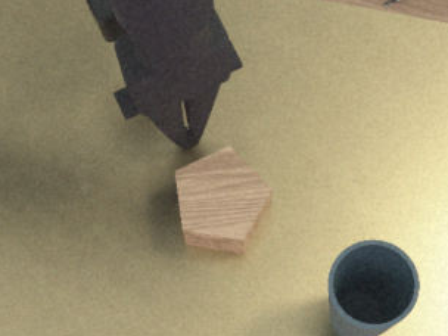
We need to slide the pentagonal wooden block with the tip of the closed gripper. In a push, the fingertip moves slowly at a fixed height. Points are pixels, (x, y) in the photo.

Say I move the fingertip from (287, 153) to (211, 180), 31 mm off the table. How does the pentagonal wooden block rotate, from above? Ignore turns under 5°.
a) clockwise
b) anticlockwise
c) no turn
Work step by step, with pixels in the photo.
In the photo, it goes mostly left.
The center of mass is at (221, 203). Projected to the push's height, it's at (221, 198).
The push's line passes above the center of mass.
Pushing left, above the center of mass, turns it counterclockwise.
Answer: b
